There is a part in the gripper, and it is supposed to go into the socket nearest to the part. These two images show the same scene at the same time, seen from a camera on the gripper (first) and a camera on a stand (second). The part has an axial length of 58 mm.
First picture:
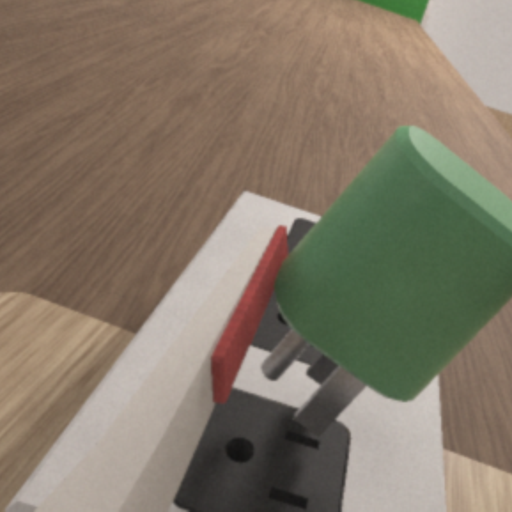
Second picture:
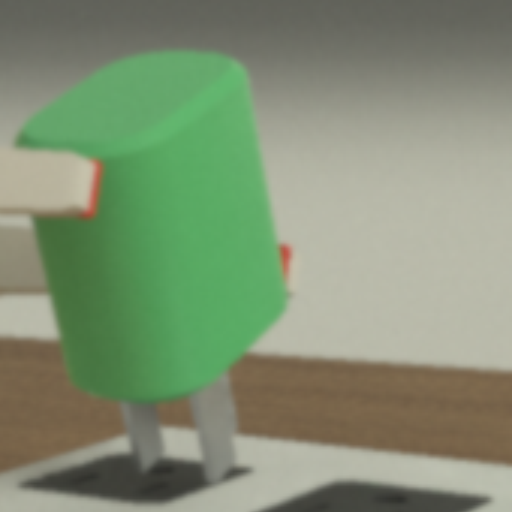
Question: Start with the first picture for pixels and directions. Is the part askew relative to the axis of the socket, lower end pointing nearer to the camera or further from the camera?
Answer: Nearer
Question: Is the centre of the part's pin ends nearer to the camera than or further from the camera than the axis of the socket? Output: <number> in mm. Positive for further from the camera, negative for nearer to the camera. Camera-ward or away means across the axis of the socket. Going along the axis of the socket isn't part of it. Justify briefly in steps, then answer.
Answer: The first picture: lower end at (291, 388), socket at (270, 459)
The second picture: lower end at (204, 450), socket at (137, 477)
Let g be the gap along the axis, d the offset away from the first picture's camera, and s the offset to the right in the first picture
s ≈ -0.8 mm
In the first picture it looks 12.5 mm out along the axis: 0.69 g + 0.72 d = 12.5
In the second picture it looks 3.7 mm out along the axis: 0.98 g - 0.13 d - 0.17 s = 3.7
Solving: g = 5.3 mm, d = 12.3 mm
=> 12.3
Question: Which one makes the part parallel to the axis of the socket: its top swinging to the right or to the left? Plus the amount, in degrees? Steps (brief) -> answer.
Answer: Lower end at (291, 388)
50 mm back along its center line: (449, 215)
If it were straight, that would be at (370, 173)
The difference has a component of 89.2 px to the right
At about 5.24 px/mm, that's 89.2 / 5.24 = 17.0 mm
Its top leans asin(17.0 / 50) = 20° that way, so its lower end points to the left
=> Left, 20°
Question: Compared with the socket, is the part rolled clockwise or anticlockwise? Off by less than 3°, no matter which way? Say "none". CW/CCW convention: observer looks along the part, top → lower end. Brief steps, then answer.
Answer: Across its lower end, its midline runs from (260, 365) to (322, 410)
Matched to the socket, that would run from (260, 365) to (322, 410)
So it's rolled about 0°
=> none
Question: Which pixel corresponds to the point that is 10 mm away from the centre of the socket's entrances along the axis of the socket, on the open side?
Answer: (285, 416)
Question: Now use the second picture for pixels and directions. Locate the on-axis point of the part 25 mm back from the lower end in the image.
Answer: (173, 303)
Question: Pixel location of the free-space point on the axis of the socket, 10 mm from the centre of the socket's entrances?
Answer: (136, 413)
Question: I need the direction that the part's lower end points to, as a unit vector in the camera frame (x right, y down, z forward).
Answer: [0.17, 0.90, 0.40]
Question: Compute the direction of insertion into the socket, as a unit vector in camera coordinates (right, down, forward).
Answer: [0.01, 0.99, 0.11]
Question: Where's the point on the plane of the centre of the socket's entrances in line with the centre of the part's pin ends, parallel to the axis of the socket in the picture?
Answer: (204, 485)
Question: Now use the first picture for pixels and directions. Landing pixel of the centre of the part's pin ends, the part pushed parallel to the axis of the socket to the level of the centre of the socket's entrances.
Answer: (284, 409)
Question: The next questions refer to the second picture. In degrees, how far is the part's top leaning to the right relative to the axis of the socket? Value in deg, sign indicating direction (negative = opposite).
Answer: -10
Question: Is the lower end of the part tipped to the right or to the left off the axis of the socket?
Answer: Right
